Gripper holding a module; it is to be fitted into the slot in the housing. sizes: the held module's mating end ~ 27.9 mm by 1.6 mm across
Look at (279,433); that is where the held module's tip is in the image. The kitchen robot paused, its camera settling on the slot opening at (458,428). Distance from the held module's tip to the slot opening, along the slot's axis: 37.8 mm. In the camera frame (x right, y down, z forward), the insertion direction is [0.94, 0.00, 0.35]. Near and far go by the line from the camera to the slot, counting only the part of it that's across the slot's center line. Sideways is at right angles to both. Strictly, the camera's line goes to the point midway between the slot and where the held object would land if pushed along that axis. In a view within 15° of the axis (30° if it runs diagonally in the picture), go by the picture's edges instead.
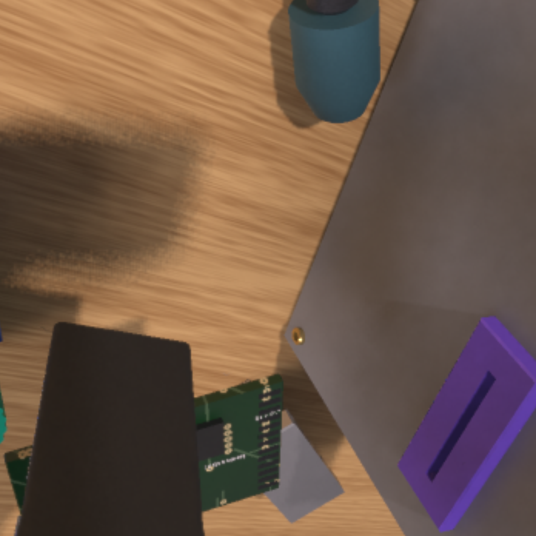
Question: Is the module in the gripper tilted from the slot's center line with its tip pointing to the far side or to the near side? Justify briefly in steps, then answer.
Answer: If it were straight, the module would be seen about 61° from end-on
It's seen about 75° from end-on
Its tail end leans 75 - 61 = 14° to the far side, so its tip points to the near side
Answer: near side

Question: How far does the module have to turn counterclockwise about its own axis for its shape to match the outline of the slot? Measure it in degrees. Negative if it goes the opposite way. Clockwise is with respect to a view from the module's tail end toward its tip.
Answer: -1

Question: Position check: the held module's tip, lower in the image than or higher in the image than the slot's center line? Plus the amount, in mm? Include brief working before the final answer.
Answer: Tip at (279,433), slot at (458,428)
Gap along the axis ≈ 37.8 mm
Pushed straight in, it lands at (465,405)
Its miss has a component of 22.5 px toward the top of the picture
Scale that way ≈ 6.16 px/mm
Offset = 22.5 / 6.16 = 3.7 mm
Answer: 3.7 mm higher

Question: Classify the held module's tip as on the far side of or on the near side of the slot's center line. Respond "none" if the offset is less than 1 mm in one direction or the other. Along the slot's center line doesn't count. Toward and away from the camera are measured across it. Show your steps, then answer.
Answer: Tip at (279,433), slot at (458,428)
Gap along the axis ≈ 37.8 mm
Pushed straight in, it lands at (465,405)
Its miss has a component of 13.7 px to the near side
Scale that way ≈ 3.86 px/mm
Offset = 13.7 / 3.86 = 3.5 mm
Answer: near side

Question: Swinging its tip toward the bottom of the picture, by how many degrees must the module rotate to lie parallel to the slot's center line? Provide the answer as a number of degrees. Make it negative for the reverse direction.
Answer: 7

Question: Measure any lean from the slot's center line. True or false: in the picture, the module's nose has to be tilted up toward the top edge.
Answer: False
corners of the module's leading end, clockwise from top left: (279,372), (284,381), (279,487), (275,479)
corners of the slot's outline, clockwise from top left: (488,369), (496,379), (431,482), (425,473)
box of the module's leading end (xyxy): [275, 372, 284, 487]
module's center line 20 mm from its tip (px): (160,470)
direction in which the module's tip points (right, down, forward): [0.96, -0.22, 0.18]
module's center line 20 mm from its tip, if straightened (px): (164,451)
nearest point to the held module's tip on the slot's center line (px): (274,459)
